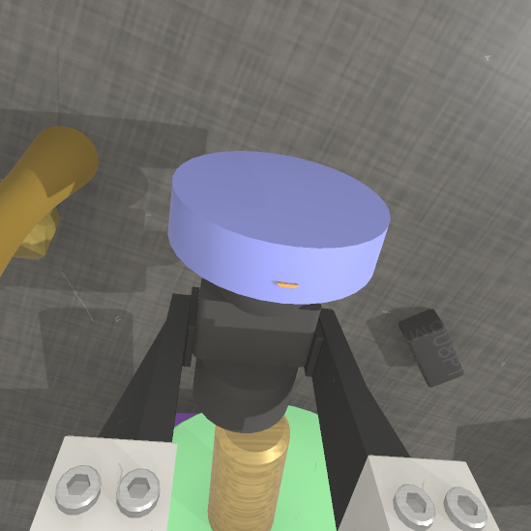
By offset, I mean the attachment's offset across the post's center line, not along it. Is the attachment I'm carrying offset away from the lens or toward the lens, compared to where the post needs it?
It's offset away from the lens.
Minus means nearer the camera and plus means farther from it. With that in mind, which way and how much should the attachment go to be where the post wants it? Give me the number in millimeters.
-2.9 mm
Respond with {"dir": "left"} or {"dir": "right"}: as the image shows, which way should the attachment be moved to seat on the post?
{"dir": "right"}
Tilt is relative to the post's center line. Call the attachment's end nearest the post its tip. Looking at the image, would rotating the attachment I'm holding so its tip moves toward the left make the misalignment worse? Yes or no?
Yes
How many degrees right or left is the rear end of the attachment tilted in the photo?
3° right.
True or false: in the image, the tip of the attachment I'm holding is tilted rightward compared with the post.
False
